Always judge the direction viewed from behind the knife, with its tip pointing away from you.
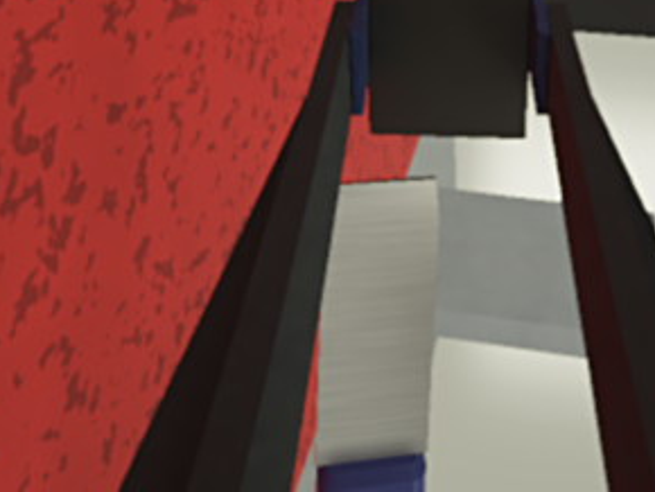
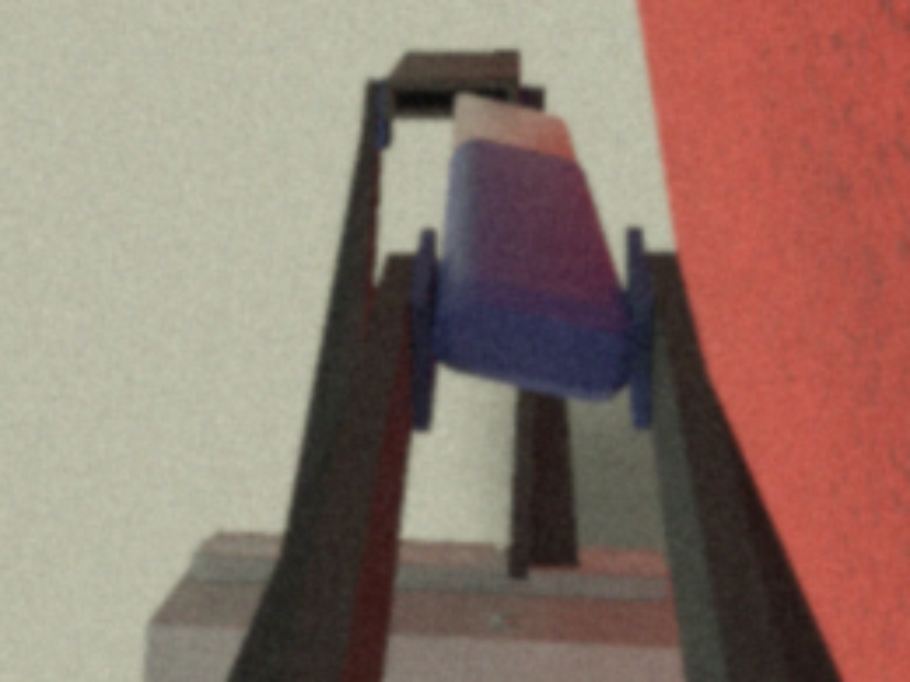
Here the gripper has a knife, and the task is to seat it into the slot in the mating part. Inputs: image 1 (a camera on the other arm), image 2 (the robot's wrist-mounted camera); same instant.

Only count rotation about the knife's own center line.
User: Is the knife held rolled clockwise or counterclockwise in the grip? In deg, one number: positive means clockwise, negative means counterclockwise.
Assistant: 14
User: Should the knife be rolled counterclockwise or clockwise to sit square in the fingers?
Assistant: Counterclockwise
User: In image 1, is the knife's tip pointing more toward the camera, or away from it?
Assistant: Toward
